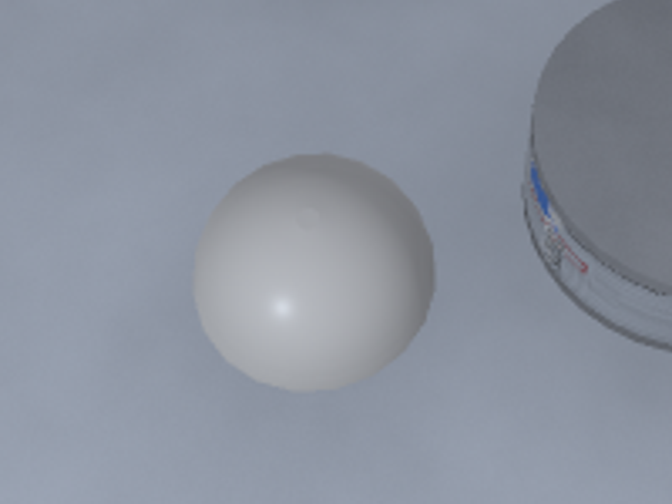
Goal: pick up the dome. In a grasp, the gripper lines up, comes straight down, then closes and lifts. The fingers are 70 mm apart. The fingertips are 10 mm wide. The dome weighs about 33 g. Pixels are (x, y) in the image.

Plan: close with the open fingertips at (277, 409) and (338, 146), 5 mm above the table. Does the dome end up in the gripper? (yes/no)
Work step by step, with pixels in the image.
Way in: clear.
The fingers overlap it by 24 mm from their tips.
Width at the pads: 57 mm
Once gripped, the pads press on it about 15° from head-on.
Weight: about 33 g
Center of mass: (312, 254), 1 mm horizontally from the middle of where it's gripped
The pads can hold that.
Answer: yes
